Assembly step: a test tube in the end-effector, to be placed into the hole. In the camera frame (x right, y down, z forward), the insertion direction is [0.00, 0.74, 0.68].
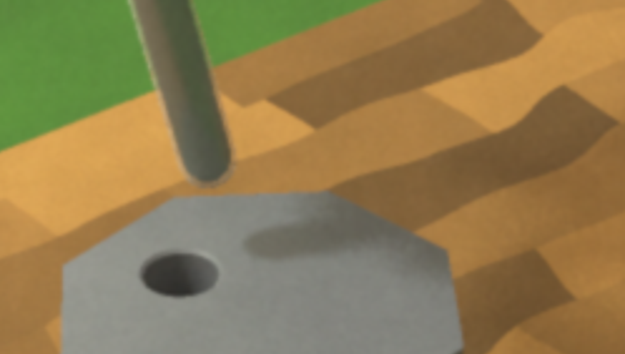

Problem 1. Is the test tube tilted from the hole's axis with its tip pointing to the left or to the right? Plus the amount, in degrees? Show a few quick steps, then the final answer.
Tip at [214, 182]
20 mm back along its center line: [179, 63]
If it were straight, that would be at [209, 61]
The difference has a component of 29.6 px to the left
At about 7.2 px/mm, that's 29.6 / 7.2 = 4.1 mm
Its tail end leans asin(4.1 / 20) = 12° that way, so its tip points to the right
Answer: right, 12°

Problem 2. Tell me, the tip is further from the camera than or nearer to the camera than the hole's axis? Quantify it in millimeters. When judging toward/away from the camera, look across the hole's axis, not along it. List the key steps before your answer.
Tip at [214, 182], hole at [181, 272]
Gap along the axis ≈ 11.9 mm
Pushed straight in, it lands at [217, 250]
Its miss has a component of 20.6 px further from the camera
Scale that way ≈ 3.99 px/mm
Offset = 20.6 / 3.99 = 5.2 mm
Answer: further, 5.2 mm
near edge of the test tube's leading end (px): [214, 189]
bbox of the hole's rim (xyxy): [143, 250, 219, 294]
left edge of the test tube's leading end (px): [201, 185]
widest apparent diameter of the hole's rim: 76 px
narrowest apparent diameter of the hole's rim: 45 px
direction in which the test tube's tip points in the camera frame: [0.21, 0.73, 0.66]
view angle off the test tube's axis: 58°
